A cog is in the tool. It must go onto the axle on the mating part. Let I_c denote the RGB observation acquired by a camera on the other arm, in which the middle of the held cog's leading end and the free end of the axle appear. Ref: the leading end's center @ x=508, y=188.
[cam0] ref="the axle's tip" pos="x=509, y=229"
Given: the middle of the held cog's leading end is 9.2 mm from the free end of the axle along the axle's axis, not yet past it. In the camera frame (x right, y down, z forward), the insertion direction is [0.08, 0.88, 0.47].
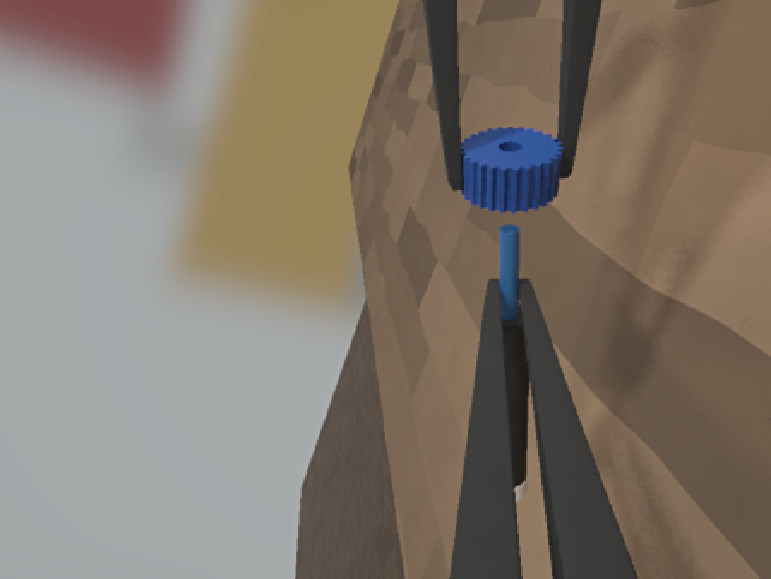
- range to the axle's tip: 14.3 cm
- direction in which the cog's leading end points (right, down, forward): [0.07, 0.83, 0.56]
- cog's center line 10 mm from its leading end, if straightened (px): x=508, y=152
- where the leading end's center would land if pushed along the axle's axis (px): x=508, y=219
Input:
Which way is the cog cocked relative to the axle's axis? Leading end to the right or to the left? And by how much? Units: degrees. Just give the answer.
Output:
2 degrees left
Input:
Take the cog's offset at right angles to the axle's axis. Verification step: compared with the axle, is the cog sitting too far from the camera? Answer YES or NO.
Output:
YES
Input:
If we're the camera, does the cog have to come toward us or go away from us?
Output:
toward us
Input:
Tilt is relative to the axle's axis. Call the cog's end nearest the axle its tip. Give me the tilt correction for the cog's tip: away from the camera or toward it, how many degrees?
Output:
Toward the camera, 6°
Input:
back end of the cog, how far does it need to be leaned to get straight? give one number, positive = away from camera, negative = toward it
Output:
+6°
